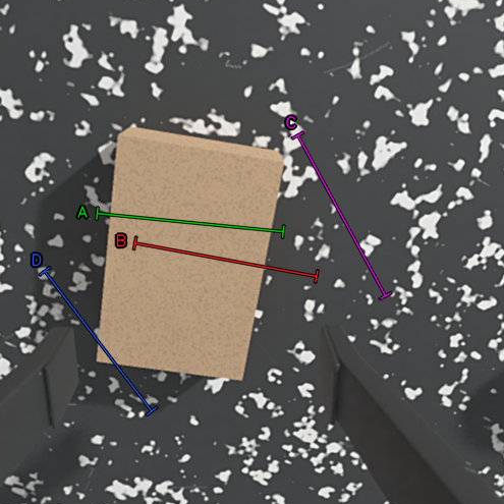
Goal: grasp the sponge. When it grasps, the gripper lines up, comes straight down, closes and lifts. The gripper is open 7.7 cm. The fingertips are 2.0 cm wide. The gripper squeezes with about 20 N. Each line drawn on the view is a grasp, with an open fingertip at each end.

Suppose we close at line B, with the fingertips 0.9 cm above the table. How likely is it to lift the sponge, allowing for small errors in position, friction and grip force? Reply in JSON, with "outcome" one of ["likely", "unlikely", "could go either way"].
{"outcome": "unlikely"}
